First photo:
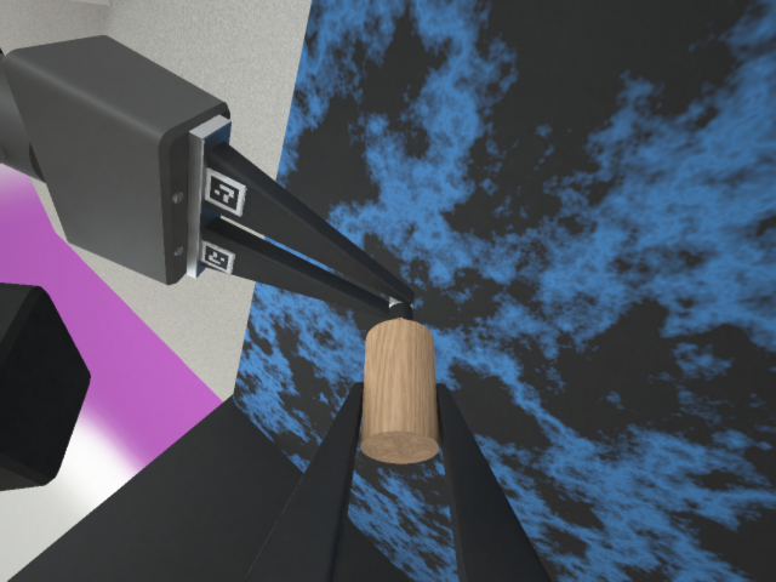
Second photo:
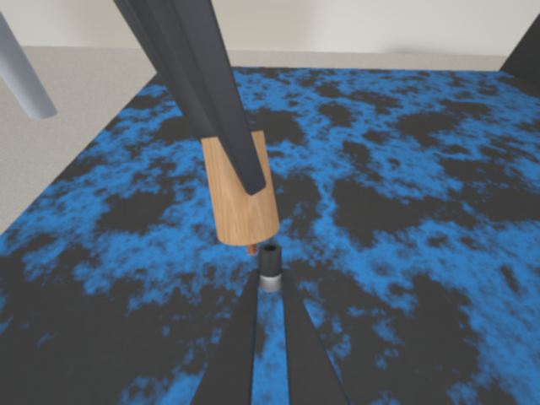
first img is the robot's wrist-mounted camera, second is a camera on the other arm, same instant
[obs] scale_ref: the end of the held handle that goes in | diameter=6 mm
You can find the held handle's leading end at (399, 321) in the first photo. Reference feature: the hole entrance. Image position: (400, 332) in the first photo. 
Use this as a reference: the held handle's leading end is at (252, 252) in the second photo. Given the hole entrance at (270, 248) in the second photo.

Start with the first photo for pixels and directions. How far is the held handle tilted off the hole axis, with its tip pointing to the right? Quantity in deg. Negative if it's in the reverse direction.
0

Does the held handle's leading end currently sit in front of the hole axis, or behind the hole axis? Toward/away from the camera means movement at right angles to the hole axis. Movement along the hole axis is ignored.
In front

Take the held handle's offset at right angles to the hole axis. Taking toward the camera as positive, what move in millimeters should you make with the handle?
-10.9 mm

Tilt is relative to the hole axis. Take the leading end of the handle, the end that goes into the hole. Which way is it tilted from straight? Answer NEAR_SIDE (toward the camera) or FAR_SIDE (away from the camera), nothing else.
FAR_SIDE

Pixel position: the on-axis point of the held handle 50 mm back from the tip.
(399, 419)

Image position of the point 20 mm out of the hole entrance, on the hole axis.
(400, 367)

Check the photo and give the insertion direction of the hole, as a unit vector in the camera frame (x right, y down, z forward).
[0.03, -0.75, 0.66]

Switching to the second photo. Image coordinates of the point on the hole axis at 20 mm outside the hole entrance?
(270, 214)

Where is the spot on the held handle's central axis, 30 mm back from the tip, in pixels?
(243, 198)

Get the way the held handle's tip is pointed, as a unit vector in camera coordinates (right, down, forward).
[0.13, 0.95, 0.30]

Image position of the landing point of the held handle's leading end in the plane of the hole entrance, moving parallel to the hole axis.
(252, 253)

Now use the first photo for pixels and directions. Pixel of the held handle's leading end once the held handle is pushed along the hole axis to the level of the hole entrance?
(399, 320)

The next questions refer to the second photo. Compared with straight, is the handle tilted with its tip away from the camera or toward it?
It's tilted with its tip away from the camera.

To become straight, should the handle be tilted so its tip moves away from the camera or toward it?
It should be tilted so its tip moves toward the camera.

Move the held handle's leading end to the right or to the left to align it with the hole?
Right

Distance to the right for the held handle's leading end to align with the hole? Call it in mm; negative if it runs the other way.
9.6
